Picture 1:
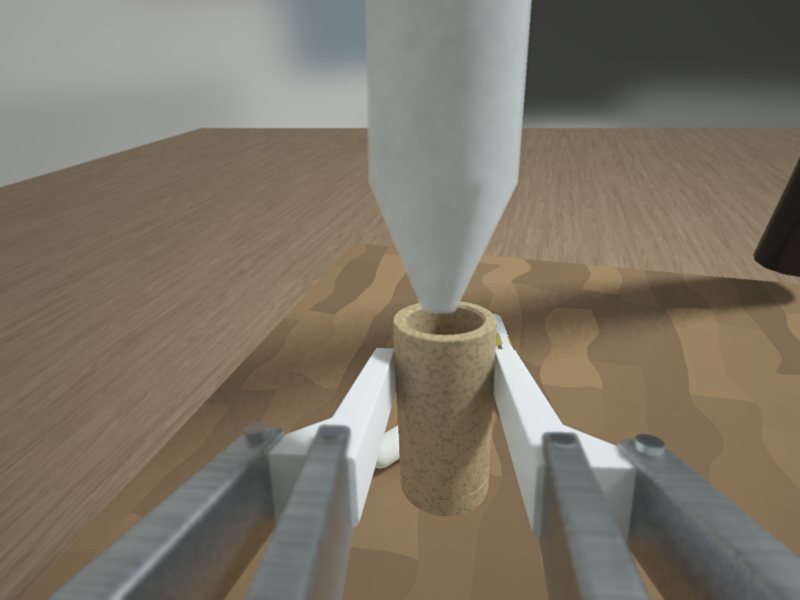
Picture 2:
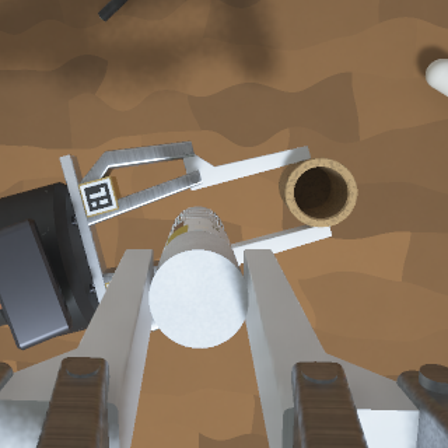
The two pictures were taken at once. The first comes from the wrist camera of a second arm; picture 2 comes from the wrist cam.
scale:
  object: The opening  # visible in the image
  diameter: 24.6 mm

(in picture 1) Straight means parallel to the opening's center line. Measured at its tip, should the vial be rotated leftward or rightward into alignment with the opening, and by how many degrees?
Rightward, 2°

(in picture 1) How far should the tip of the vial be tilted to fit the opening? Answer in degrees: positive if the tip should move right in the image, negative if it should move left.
+2°

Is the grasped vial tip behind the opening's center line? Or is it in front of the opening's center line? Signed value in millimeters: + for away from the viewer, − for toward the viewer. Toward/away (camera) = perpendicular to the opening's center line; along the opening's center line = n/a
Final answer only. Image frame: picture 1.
-57.0

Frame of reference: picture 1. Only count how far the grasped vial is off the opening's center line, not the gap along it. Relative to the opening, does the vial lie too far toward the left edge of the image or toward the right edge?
It lies too far toward the left edge.

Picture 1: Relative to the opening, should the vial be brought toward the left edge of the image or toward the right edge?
It should be brought toward the right edge.

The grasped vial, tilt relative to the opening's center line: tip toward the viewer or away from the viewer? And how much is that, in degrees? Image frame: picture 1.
toward, 5 degrees
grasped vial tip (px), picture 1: (438, 308)
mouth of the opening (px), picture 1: (444, 317)
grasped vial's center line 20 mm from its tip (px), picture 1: (442, 177)
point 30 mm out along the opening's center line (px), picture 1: (444, 222)
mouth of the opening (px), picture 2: (320, 192)
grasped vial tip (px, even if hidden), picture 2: (197, 226)
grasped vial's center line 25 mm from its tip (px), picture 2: (197, 234)
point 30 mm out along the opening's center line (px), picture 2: (329, 196)
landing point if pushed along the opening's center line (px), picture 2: (202, 220)
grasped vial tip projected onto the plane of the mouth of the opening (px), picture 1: (439, 437)

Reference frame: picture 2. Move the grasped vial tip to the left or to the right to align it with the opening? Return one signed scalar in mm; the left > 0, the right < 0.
-55.2

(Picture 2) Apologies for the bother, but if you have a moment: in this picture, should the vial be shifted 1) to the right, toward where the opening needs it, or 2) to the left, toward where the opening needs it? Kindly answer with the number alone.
1
